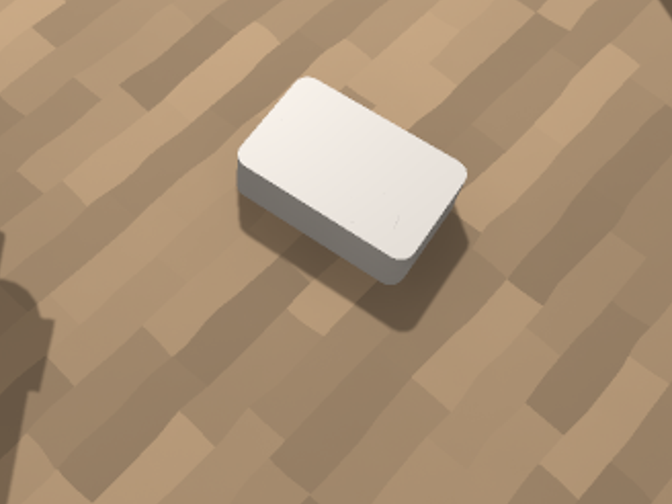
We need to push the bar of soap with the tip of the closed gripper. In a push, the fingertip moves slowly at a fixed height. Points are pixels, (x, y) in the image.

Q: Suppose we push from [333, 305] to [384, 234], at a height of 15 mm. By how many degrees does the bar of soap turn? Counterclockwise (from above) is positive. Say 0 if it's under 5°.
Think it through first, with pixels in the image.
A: In the image, it goes mostly up.
The center of mass is at [348, 178]. Projected to the push's height, it's at [349, 174].
The push's line passes right of the center of mass.
Pushing up, right of the center of mass, turns it counterclockwise.
Answer: 26
